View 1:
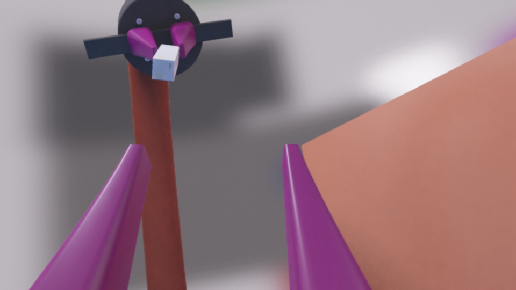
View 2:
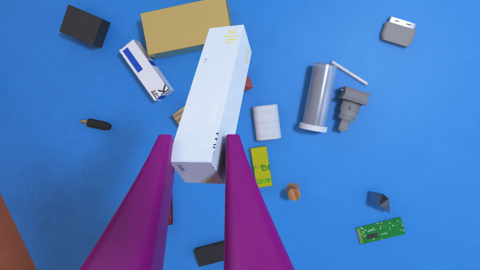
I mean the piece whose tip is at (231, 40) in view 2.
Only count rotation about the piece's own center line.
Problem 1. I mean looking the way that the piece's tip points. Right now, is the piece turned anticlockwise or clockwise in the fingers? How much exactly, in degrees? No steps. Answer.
Anticlockwise, 15 deg
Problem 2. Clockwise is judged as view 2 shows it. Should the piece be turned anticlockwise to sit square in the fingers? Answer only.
No
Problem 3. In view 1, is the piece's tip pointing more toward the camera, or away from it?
Toward
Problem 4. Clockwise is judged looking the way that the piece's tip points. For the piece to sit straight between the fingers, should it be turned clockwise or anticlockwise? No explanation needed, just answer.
Clockwise
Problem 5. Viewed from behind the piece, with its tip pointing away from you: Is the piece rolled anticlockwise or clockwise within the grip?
Anticlockwise
